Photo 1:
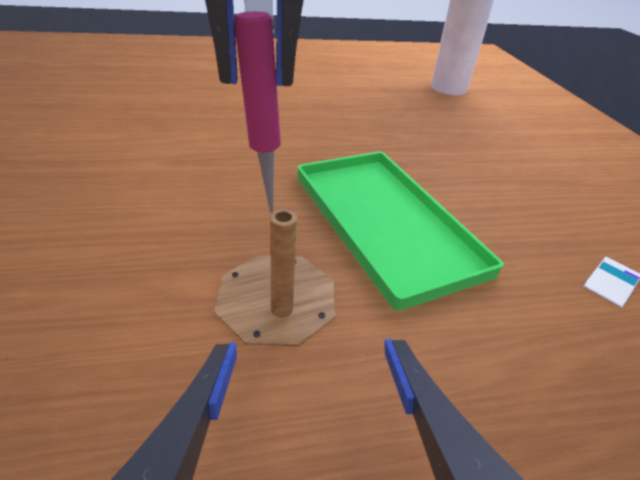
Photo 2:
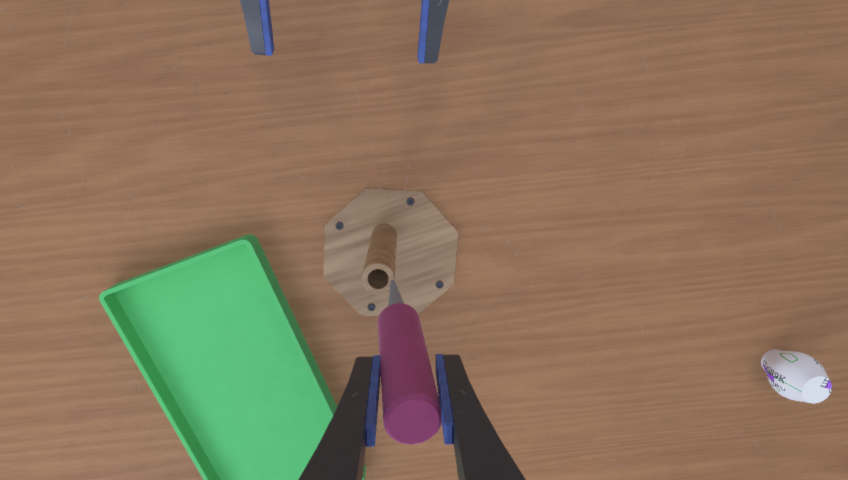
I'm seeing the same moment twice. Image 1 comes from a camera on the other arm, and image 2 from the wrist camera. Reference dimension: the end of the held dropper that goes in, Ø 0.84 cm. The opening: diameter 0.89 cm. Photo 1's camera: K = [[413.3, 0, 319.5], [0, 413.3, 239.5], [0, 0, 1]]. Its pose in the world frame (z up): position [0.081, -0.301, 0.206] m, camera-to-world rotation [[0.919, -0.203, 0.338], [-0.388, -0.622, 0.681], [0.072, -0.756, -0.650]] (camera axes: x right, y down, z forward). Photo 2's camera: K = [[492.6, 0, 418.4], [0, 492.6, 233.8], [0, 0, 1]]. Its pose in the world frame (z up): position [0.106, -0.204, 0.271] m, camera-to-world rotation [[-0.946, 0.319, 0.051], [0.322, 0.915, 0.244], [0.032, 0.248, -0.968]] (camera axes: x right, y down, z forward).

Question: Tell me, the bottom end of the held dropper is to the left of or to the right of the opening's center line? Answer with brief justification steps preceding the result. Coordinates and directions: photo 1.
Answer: Leading end at [271, 211], opening at [283, 216]
Gap along the axis ≈ 3.0 mm
Pushed straight in, it lands at [271, 216]
Its miss has a component of 12.0 px to the left
Scale that way ≈ 1.95 px/mm
Offset = 12.0 / 1.95 = 6.2 mm
So: left
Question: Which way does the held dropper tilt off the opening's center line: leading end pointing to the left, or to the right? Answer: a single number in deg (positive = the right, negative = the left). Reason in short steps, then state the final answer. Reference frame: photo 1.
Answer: Leading end at [271, 211]
50 mm back along its center line: [262, 116]
If it were straight, that would be at [271, 118]
The difference has a component of 8.8 px to the left
At about 2.34 px/mm, that's 8.8 / 2.34 = 3.8 mm
Its back end leans asin(3.8 / 50) = 4° that way, so its leading end points to the right
So: 4
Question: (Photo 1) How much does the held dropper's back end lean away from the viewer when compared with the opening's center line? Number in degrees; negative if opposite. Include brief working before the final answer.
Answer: If it were straight, the held dropper would be seen about 53° from end-on
It's seen about 56° from end-on
Its back end leans 56 - 53 = 3° away from the viewer, so its leading end points toward the viewer
So: 3
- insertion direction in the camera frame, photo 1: [-0.07, 0.76, 0.65]
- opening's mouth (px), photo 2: [378, 279]
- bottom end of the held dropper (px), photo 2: [392, 281]
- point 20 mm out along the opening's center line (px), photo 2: [375, 296]
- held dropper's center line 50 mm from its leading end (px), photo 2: [401, 341]
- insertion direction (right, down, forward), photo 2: [-0.03, -0.25, 0.97]
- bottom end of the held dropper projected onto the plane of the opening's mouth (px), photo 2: [392, 279]
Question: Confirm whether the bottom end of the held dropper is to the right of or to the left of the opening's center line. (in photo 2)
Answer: right
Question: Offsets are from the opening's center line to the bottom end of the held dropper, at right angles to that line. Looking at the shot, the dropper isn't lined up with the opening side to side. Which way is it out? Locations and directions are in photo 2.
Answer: Right
